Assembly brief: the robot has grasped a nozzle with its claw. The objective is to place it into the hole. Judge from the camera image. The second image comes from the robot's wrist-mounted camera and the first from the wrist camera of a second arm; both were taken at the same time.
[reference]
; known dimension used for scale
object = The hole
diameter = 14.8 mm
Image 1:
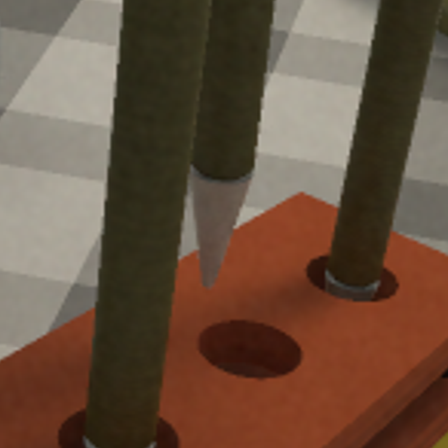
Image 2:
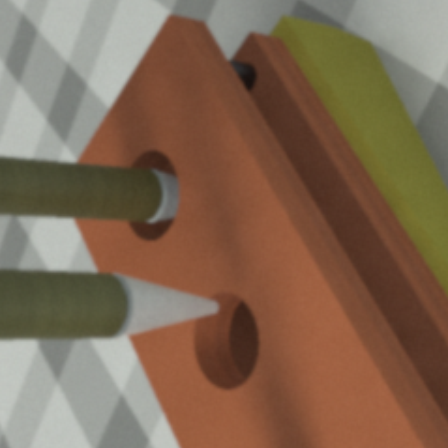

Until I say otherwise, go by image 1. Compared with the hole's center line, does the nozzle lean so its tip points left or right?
right
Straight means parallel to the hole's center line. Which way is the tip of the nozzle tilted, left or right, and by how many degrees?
Right, 2 degrees
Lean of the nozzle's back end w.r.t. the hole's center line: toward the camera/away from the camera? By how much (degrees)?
0 degrees
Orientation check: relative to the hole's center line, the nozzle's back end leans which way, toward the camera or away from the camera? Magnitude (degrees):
0 degrees
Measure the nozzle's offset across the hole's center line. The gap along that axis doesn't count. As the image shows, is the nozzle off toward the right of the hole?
No
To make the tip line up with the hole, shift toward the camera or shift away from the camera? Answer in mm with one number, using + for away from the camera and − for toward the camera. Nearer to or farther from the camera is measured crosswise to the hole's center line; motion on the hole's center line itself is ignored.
-3
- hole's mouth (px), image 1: (250, 348)
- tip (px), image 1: (207, 284)
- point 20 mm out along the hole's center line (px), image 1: (271, 222)
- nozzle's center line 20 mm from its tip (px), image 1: (222, 152)
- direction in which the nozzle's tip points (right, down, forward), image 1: [-0.17, 0.81, 0.57]
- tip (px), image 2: (214, 307)
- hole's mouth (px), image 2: (225, 340)
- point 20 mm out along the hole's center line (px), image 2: (117, 346)
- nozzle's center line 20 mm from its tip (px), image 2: (97, 305)
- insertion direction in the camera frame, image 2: [0.75, -0.03, 0.66]
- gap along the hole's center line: 7 mm
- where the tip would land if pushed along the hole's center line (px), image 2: (251, 306)
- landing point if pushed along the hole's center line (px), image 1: (201, 328)
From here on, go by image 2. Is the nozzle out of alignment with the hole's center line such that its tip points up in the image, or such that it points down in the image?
down
